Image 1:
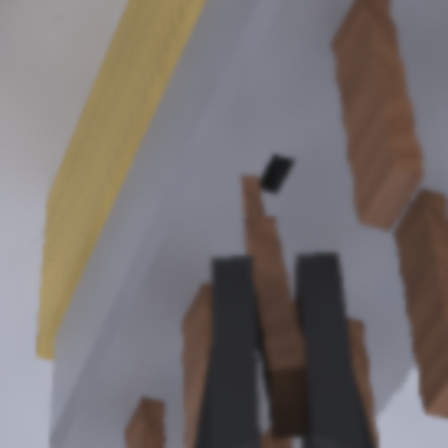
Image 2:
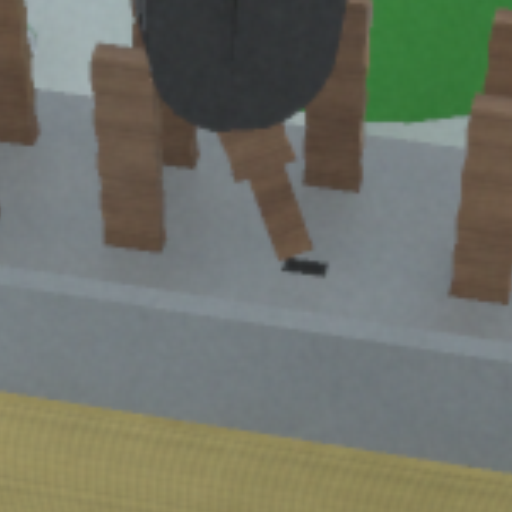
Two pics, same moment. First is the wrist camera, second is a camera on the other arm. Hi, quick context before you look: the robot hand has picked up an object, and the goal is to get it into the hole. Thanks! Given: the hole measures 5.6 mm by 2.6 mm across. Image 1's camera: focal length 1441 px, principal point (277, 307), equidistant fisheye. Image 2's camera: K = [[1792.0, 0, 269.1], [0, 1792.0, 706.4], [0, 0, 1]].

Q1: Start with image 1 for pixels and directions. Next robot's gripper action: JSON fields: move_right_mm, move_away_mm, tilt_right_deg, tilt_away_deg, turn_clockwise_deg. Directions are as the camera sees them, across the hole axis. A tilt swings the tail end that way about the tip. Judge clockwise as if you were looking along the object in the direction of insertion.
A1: {"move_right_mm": 3.1, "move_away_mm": 2.3, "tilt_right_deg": -3, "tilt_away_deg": 17, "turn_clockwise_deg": 23}
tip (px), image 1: (249, 193)
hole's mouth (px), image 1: (275, 174)
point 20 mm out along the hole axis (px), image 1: (286, 297)
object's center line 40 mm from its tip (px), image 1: (285, 382)
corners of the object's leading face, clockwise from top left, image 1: (240, 174), (257, 173), (259, 211), (242, 212)
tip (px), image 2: (294, 251)
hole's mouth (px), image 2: (305, 267)
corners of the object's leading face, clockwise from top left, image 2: (276, 253), (310, 240), (313, 249), (278, 262)
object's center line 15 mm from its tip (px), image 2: (262, 160)
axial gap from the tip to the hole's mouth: 5.5 mm
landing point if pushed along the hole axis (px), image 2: (294, 284)
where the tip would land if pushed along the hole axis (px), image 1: (247, 161)
